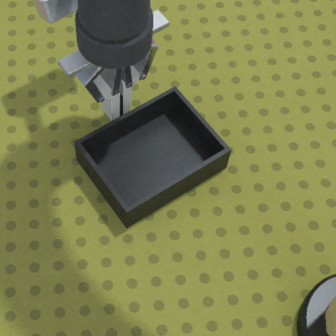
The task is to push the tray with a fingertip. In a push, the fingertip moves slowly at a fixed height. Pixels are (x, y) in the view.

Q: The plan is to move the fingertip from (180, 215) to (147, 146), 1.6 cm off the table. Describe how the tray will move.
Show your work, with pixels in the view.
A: In the view, it goes mostly up.
The center of mass is at (151, 157).
The push's line passes through the center of mass.
Pushing up, through the center of mass, slides it with almost no turn.
Answer: It slides along with almost no turn.
